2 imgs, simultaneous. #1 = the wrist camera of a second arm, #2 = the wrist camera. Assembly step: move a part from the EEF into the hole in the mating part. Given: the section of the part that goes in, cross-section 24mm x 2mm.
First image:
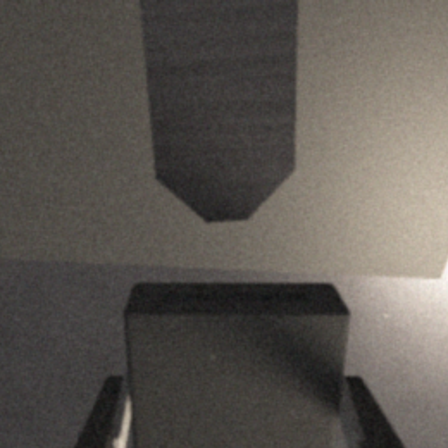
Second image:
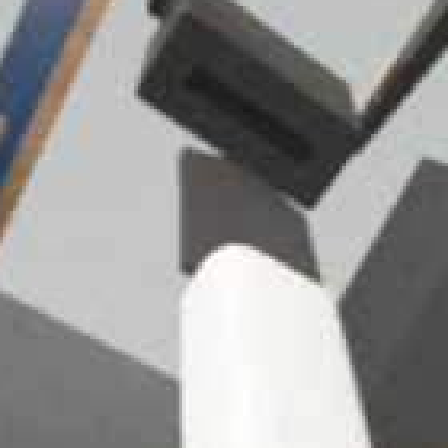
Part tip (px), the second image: [241, 169]
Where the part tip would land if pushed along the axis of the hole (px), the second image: [241, 147]
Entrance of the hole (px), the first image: [235, 296]
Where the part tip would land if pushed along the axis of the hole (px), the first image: [225, 287]
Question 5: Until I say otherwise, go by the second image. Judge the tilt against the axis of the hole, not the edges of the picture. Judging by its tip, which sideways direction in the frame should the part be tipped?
Right
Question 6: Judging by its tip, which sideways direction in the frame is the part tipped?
Left
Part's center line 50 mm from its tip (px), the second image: [258, 301]
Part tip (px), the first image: [226, 221]
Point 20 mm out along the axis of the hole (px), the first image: [238, 180]
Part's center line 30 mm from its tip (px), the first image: [219, 22]
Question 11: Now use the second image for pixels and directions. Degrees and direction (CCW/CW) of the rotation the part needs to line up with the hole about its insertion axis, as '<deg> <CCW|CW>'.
3 CW
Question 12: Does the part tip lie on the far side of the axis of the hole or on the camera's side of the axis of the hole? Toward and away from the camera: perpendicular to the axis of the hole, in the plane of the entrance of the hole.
Far side
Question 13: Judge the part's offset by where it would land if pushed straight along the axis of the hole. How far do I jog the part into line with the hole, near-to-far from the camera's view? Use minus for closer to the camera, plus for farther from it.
-5.3 mm
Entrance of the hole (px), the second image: [250, 116]
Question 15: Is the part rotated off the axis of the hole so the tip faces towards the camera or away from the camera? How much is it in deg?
Towards, 2°
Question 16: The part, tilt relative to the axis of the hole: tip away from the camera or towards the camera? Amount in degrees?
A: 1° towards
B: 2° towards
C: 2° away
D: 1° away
B
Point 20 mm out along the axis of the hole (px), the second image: [252, 152]
